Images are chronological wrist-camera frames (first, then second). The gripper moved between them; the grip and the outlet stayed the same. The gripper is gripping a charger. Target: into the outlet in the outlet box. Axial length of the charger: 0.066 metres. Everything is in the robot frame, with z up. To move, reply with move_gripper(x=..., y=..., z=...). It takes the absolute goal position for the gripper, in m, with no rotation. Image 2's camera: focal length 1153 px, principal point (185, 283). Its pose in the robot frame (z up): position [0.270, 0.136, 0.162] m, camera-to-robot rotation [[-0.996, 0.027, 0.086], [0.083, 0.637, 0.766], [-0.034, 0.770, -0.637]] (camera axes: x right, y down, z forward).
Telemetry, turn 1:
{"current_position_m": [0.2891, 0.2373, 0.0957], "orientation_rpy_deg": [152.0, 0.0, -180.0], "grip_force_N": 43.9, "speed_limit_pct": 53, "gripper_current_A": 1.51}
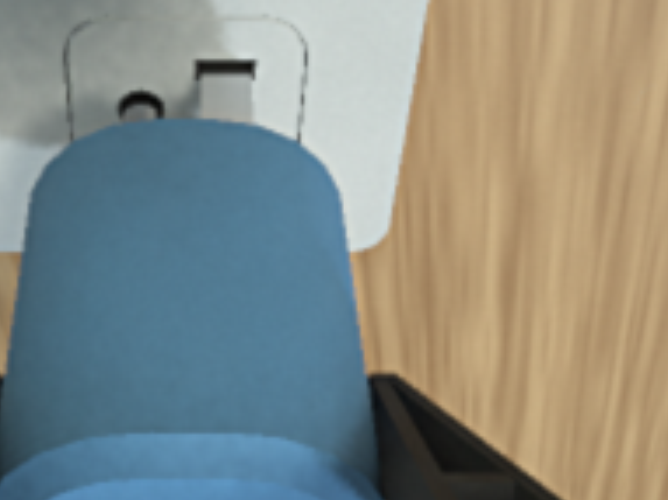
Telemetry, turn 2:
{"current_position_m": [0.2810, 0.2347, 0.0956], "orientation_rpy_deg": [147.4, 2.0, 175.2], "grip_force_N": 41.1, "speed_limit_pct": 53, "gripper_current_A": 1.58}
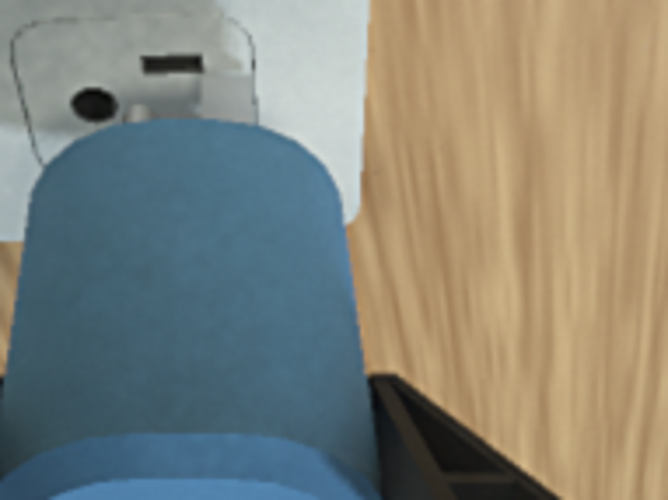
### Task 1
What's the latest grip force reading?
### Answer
41.1 N

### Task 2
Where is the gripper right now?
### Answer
[0.2810, 0.2347, 0.0956]

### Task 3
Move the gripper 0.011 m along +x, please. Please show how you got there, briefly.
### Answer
Now at [0.2810, 0.2347, 0.0956]
Move by [0.0110, 0.0000, 0.0000]
x: 0.2810 + 0.0110 = 0.2920
y: 0.2347 + 0.0000 = 0.2347
z: 0.0956 + 0.0000 = 0.0956
Answer: move_gripper(x=0.2920, y=0.2347, z=0.0956)
